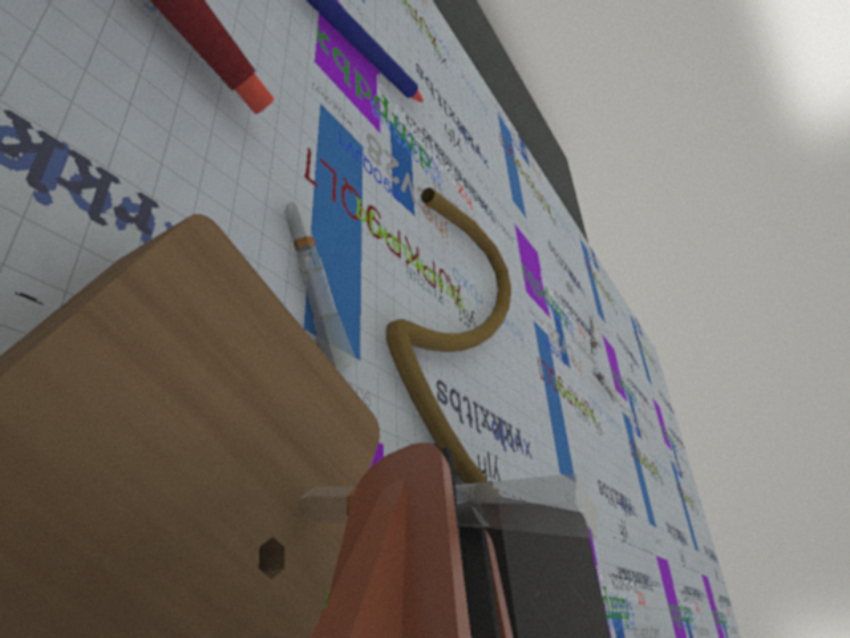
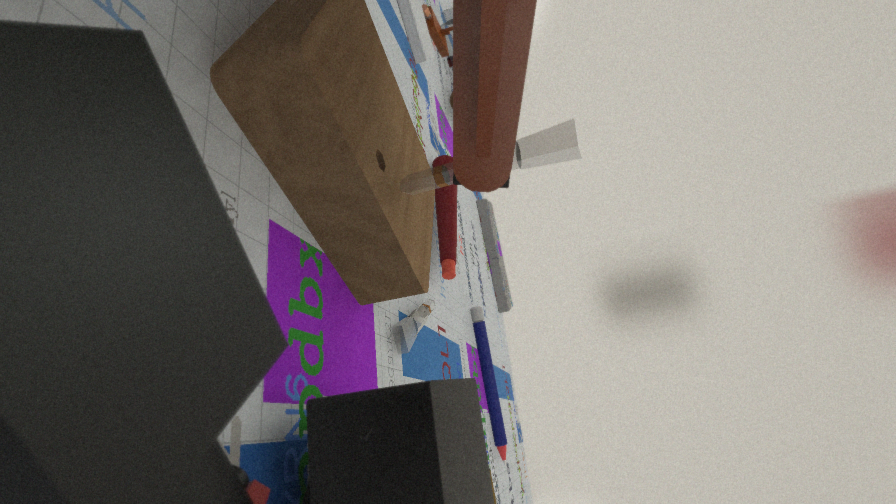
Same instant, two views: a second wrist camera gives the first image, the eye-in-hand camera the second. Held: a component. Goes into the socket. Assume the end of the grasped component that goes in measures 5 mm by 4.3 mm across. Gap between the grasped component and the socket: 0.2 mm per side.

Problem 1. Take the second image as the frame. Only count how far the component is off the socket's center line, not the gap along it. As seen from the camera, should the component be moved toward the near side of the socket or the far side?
near

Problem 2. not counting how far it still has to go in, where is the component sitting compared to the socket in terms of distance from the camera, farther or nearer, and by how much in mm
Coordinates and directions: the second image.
farther, 4.3 mm

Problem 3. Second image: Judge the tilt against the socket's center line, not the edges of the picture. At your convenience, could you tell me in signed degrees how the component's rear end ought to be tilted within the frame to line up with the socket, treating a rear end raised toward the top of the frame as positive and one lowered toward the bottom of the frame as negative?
-2°

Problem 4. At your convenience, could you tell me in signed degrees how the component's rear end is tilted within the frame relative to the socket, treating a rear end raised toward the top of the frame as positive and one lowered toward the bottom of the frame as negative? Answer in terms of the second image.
+2°

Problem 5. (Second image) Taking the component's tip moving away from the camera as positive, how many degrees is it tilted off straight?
9°

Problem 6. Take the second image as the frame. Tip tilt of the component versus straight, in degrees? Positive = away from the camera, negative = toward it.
+9°

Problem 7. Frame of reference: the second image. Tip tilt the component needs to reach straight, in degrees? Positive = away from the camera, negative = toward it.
-9°

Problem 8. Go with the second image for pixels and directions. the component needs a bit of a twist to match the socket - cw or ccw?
cw

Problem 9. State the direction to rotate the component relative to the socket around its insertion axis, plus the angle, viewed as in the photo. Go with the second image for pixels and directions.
clockwise, 9°

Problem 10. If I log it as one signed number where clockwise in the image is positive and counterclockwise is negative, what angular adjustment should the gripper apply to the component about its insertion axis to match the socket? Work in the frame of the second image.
9°

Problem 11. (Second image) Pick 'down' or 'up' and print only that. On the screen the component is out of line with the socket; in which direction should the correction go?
up
